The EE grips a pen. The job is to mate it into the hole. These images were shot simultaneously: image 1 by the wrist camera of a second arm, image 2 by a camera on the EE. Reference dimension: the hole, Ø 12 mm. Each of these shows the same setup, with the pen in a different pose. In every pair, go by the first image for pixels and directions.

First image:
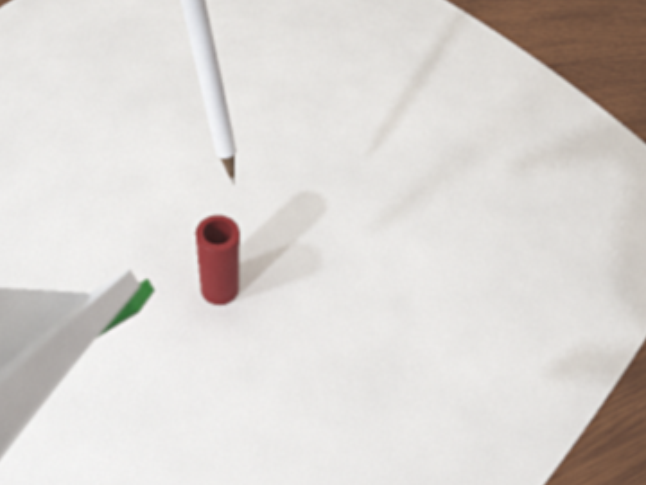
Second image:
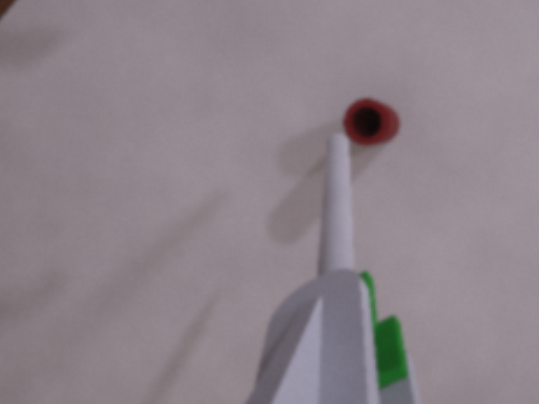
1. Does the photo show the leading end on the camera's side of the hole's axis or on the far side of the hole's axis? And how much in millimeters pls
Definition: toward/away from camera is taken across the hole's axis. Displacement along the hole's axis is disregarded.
Far side, 3.7 mm
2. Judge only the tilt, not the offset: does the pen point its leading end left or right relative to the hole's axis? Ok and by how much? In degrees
Right, 9 degrees
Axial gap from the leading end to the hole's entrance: 25.9 mm

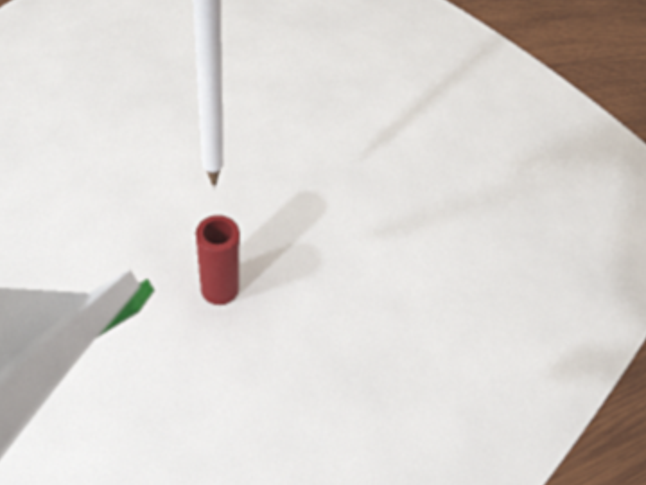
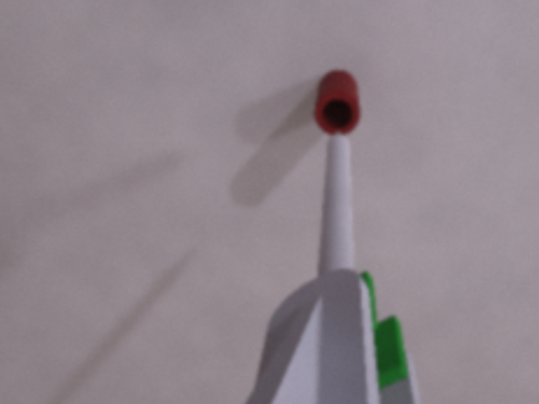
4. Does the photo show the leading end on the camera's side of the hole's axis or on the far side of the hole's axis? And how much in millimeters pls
Camera's side, 0.3 mm
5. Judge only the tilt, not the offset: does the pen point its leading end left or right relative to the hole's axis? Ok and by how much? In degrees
0 degrees
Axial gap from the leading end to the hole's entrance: 28.4 mm

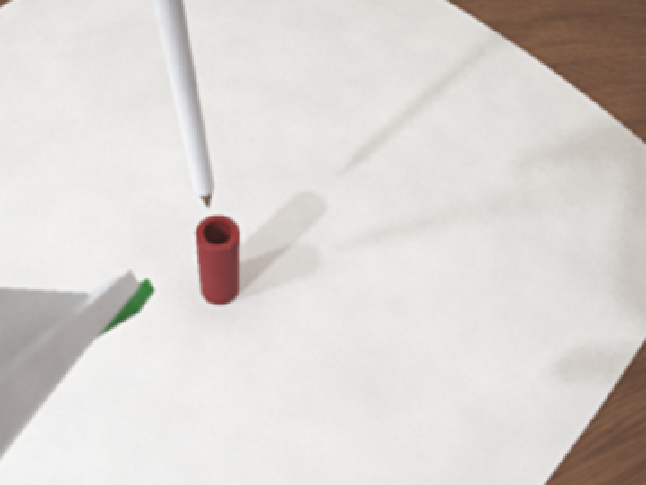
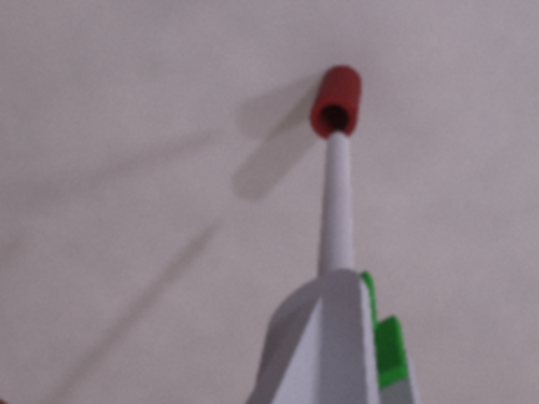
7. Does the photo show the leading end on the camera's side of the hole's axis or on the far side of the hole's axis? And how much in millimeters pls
Camera's side, 1.4 mm
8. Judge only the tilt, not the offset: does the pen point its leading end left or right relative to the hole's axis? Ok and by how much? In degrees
Right, 4 degrees
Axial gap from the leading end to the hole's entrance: 18.1 mm

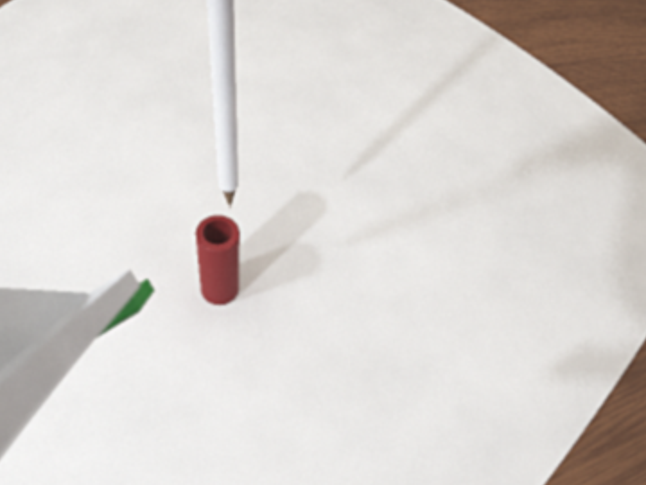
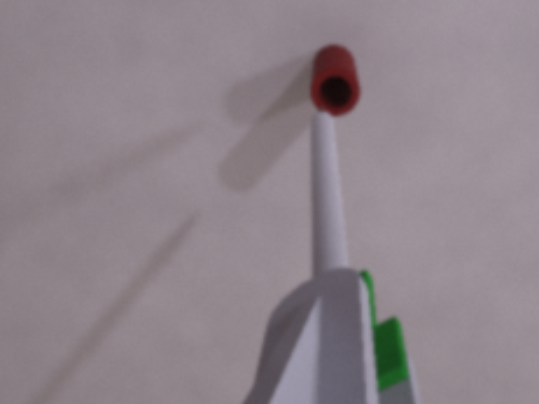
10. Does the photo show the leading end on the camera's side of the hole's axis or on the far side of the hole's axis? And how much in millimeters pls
Far side, 2.5 mm
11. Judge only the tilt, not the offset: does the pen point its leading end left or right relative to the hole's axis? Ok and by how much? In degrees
Right, 1 degree
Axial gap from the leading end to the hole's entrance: 12.6 mm

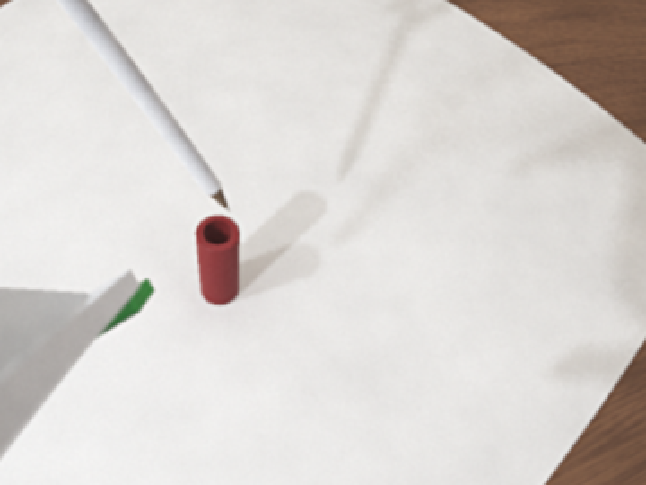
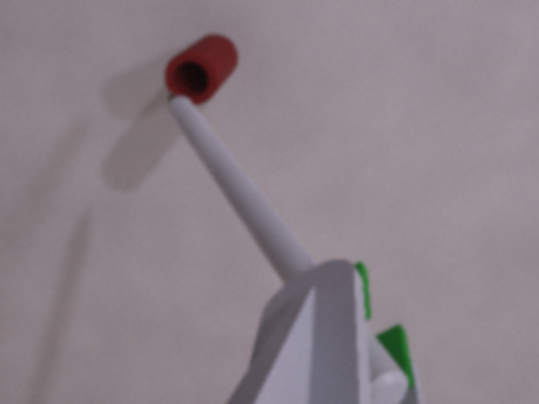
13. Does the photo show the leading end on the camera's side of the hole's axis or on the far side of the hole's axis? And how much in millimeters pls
Far side, 2.2 mm
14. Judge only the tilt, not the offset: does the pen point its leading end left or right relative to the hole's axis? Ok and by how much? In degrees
Right, 25 degrees
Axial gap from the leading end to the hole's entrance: 10.7 mm
